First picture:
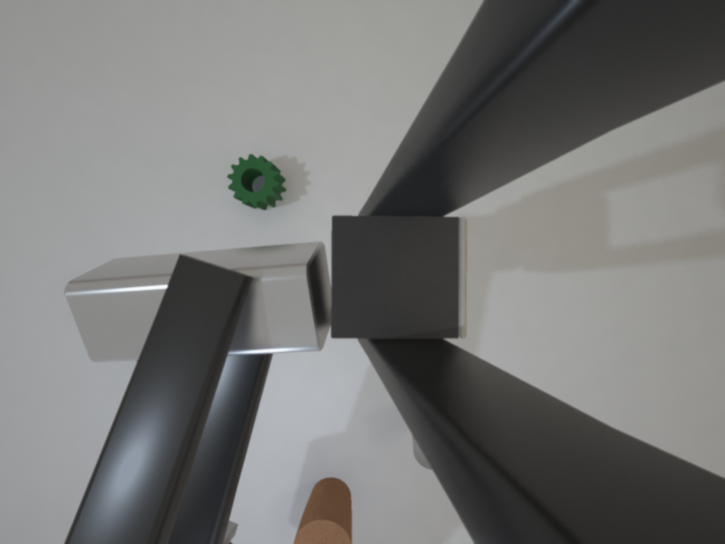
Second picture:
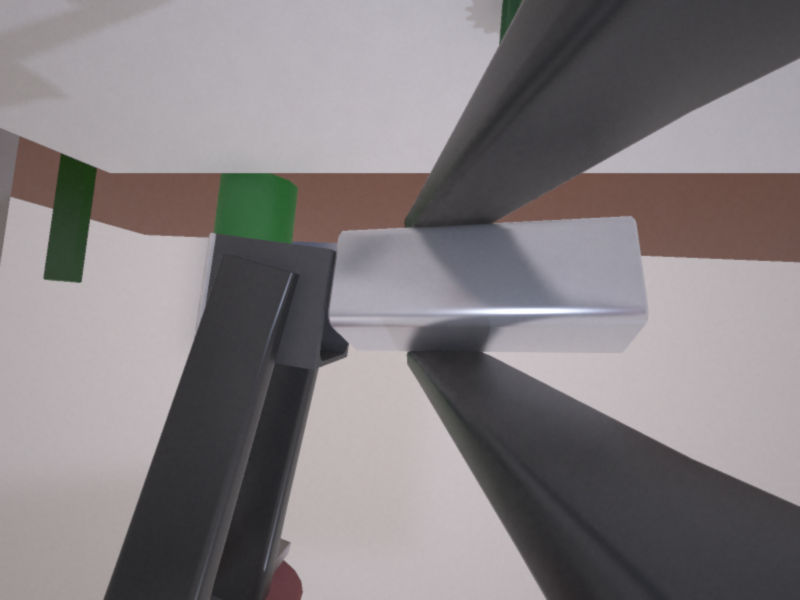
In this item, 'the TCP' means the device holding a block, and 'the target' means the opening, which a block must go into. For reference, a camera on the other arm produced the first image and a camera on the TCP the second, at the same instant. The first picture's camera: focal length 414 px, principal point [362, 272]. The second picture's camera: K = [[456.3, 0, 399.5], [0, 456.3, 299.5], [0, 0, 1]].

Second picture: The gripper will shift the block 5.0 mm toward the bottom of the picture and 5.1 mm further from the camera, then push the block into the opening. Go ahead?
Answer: No. Swing the block's rear end 9° toward the bottom of the picture and 5° further from the camera, pivoting on its tip. Turn it 21° anticlockwise, as seen from its rear end. Then make that move, and slide it straight in.

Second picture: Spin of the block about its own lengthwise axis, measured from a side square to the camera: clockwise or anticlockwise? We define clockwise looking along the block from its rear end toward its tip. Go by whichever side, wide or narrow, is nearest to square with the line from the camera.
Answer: Clockwise

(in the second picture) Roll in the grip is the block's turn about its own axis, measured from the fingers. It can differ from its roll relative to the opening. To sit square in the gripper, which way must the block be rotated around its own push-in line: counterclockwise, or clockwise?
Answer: It must be rotated counterclockwise, by 24 degrees.

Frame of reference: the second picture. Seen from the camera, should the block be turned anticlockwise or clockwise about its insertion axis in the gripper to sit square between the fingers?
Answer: Anticlockwise

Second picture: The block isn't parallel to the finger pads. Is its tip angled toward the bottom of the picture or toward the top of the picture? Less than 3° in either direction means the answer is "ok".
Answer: ok
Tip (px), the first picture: [323, 293]
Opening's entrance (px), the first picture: [332, 276]
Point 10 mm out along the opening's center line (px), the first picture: [298, 276]
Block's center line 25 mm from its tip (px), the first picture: [244, 298]
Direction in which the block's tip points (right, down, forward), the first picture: [0.99, -0.07, -0.11]
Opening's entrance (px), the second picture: [341, 309]
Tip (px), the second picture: [349, 293]
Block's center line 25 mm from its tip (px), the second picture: [438, 291]
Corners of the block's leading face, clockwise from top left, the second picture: [339, 228], [366, 271], [358, 351], [326, 321]
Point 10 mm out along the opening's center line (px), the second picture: [374, 315]
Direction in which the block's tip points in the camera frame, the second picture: [-0.97, 0.01, 0.22]
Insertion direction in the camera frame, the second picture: [-0.98, -0.15, 0.15]
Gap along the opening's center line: 3.1 mm
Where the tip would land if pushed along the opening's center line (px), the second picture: [338, 291]
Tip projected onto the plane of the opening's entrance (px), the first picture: [333, 293]

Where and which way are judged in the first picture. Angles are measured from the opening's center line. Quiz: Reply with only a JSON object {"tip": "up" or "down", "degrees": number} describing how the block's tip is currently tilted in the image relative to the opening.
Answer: {"tip": "up", "degrees": 4}

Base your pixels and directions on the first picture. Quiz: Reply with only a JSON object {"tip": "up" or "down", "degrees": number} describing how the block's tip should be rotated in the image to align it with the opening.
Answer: {"tip": "down", "degrees": 4}

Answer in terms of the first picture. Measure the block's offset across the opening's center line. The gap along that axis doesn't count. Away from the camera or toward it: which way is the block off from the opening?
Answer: away

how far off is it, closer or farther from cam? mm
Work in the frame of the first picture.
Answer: farther, 5.2 mm
